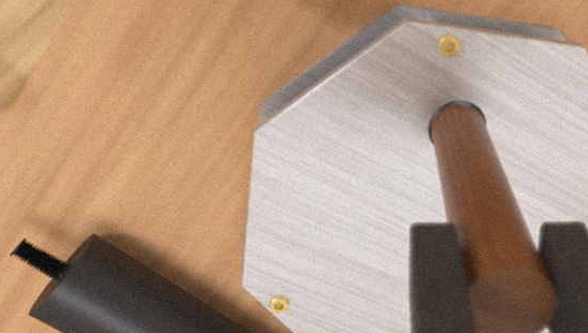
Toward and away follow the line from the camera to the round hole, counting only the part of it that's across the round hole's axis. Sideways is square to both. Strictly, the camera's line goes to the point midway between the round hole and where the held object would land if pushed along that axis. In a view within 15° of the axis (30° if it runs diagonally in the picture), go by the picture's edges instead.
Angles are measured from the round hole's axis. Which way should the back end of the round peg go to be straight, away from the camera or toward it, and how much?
Away from the camera, 5 degrees.

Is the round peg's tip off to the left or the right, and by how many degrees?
The right, 5°

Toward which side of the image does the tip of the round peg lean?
Right

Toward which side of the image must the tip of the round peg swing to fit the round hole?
Left
